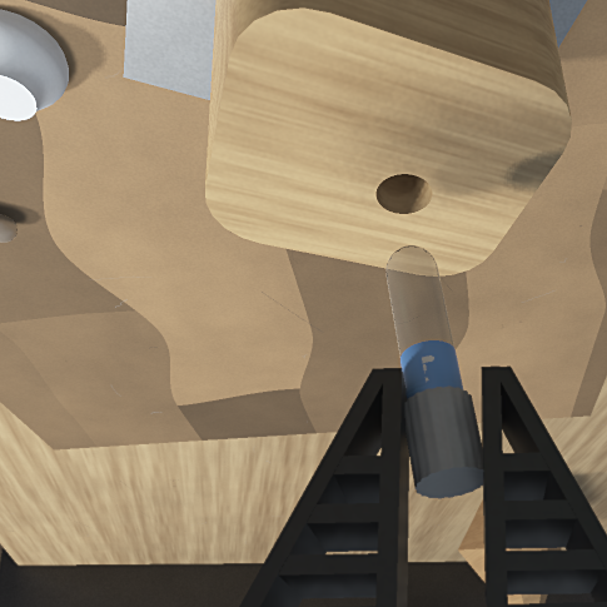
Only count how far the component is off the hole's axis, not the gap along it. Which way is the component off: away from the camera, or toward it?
toward

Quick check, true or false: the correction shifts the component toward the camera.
False

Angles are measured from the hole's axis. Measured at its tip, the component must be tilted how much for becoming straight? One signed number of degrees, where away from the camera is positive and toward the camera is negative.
-1.8°

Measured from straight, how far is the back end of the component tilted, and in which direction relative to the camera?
1.8°, toward the camera

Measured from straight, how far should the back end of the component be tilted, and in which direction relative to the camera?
1.8°, away from the camera

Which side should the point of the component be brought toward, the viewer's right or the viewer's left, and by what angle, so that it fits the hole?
The viewer's right, 5.3°
